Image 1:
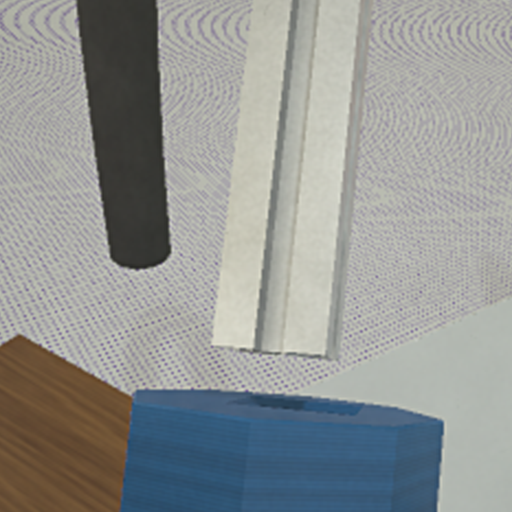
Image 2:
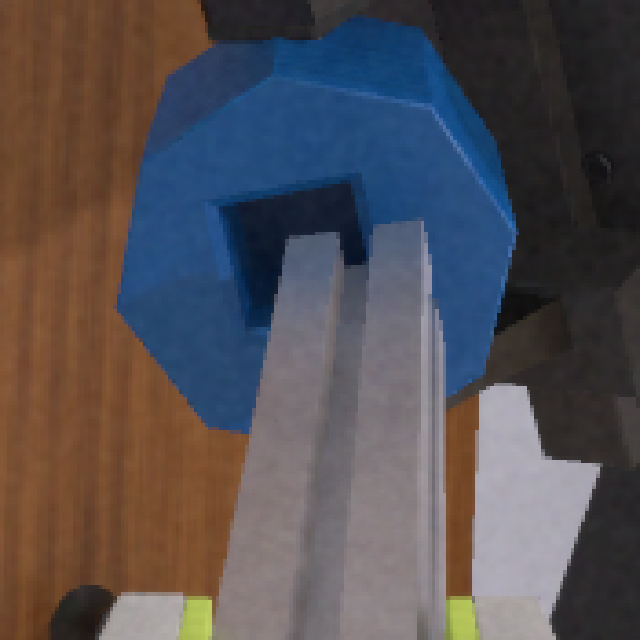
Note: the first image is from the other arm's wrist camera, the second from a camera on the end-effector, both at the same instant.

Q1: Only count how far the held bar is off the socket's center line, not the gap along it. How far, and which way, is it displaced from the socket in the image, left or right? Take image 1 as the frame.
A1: 4 mm left
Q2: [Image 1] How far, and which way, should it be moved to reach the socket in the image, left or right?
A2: 4 mm right
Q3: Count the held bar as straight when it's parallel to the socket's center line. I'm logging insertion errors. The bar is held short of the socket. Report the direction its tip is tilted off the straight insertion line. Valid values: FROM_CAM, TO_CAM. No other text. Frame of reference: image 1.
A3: TO_CAM
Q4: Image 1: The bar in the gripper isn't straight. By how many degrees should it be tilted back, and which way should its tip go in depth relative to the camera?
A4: 2°, tip away from the camera
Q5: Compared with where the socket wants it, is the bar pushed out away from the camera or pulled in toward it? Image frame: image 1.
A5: Pulled in
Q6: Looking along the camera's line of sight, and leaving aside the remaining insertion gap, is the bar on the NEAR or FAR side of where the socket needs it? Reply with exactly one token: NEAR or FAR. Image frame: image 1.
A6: NEAR
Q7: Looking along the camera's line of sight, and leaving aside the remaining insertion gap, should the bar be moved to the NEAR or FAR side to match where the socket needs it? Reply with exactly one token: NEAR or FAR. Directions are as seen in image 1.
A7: FAR
